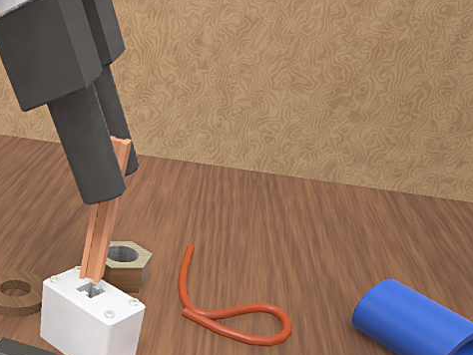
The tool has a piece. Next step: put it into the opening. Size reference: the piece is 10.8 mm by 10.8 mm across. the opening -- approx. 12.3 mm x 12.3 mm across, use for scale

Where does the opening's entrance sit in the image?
(90, 289)

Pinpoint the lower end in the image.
(91, 276)

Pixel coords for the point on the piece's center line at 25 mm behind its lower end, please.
(99, 233)

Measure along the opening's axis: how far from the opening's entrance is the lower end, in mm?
10.3 mm

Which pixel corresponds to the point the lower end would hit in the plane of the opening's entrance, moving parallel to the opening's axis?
(89, 292)

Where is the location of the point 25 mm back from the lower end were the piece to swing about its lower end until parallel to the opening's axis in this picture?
(96, 234)

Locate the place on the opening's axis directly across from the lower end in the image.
(92, 273)

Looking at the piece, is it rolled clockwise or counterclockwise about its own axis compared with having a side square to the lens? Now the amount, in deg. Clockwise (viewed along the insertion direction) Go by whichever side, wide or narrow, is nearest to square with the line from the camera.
11 deg clockwise

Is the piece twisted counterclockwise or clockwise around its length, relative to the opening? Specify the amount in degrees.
29 deg counterclockwise

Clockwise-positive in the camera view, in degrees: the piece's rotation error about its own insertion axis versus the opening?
-29°

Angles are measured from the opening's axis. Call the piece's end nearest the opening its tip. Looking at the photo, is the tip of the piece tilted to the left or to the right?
To the left.

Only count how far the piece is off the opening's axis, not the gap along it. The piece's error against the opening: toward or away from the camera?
Toward

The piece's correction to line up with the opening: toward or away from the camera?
Away

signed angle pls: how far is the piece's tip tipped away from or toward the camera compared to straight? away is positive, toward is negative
-4°

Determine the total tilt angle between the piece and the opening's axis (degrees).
5
